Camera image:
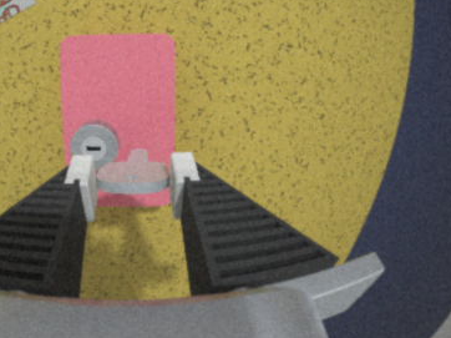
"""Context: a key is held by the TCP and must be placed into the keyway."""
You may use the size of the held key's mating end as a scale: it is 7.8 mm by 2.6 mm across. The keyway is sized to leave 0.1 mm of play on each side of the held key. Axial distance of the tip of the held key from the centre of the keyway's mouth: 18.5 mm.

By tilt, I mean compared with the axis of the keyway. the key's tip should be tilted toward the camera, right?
yes
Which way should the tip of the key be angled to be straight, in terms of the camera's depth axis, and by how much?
Toward the camera, 3°
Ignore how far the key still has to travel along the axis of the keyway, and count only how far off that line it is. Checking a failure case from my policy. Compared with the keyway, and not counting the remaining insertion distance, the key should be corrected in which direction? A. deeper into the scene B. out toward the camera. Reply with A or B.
A
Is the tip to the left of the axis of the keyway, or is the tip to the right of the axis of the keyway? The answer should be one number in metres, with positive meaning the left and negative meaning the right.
-0.0233
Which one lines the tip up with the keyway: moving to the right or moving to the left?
left
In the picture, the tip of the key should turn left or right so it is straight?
left
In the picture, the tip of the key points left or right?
right
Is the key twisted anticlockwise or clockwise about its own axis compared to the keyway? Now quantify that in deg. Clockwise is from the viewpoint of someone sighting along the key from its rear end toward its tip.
anticlockwise, 1 deg
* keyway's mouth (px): (93, 148)
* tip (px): (140, 151)
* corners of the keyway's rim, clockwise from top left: (86, 146), (100, 146), (100, 151), (86, 151)
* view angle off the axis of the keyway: 19 deg
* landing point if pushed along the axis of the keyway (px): (140, 140)
